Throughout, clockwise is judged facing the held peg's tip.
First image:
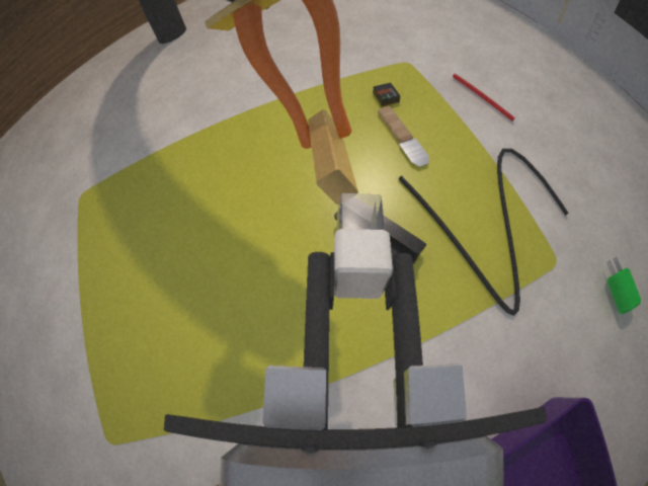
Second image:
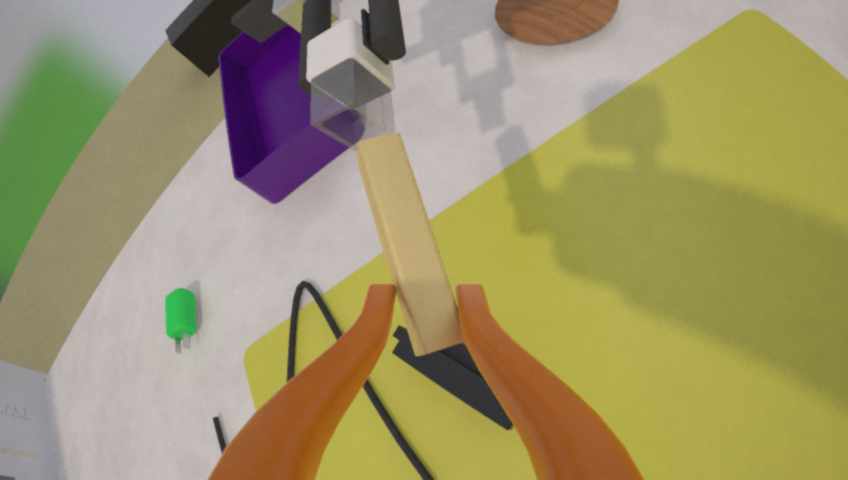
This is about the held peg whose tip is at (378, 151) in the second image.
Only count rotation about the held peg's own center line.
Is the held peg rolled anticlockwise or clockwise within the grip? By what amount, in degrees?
7° anticlockwise
